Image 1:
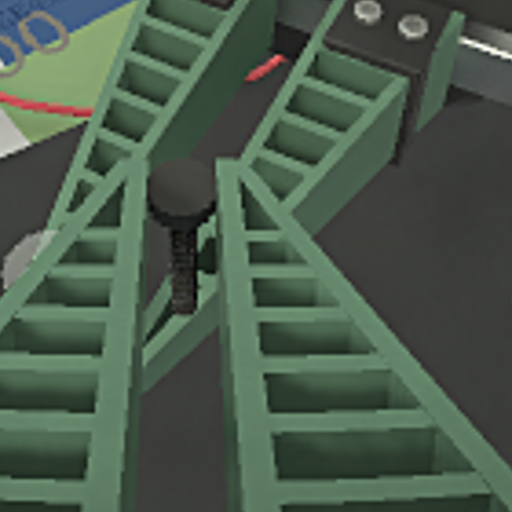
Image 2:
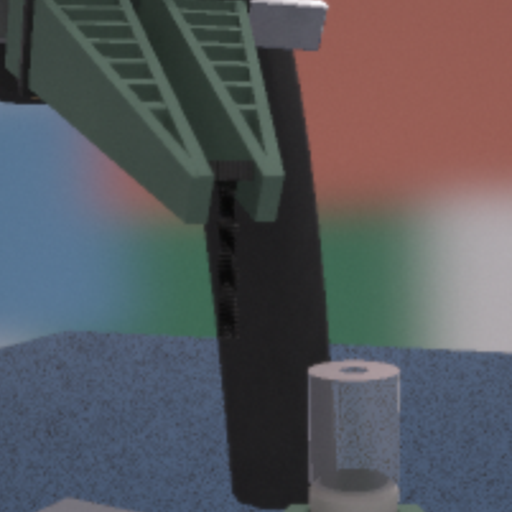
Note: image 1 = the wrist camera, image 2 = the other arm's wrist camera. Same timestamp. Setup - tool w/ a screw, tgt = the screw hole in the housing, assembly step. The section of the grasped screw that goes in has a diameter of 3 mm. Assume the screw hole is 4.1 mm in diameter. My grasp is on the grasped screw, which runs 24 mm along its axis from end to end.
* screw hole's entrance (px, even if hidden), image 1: [54, 272]
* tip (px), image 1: [184, 306]
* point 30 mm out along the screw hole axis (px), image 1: [31, 119]
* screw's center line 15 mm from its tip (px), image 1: [183, 237]
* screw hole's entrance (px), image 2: [353, 370]
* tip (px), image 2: [228, 338]
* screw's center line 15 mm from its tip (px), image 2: [227, 229]
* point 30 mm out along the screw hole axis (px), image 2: [353, 153]
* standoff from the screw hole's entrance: 5 mm
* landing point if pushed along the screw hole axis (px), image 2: [229, 371]
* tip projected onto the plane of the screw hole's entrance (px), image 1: [184, 326]
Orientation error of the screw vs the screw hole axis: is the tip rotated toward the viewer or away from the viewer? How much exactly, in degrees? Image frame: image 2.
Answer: toward, 1 degree
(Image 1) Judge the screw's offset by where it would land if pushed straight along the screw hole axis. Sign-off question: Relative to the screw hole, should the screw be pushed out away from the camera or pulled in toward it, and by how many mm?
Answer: Out away from the camera, 9 mm
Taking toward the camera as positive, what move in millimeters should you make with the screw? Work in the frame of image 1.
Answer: -9 mm
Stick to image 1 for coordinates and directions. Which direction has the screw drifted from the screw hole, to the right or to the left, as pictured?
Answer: It has drifted to the right.
